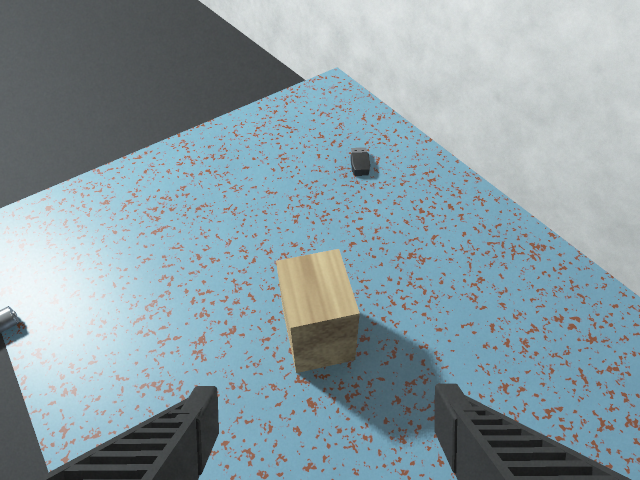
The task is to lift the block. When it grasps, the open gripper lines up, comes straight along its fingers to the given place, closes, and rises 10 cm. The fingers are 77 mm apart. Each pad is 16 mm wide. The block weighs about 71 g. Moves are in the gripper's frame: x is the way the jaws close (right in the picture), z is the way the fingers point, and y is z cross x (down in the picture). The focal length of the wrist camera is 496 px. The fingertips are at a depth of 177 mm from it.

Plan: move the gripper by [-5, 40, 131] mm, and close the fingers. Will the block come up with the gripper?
No.
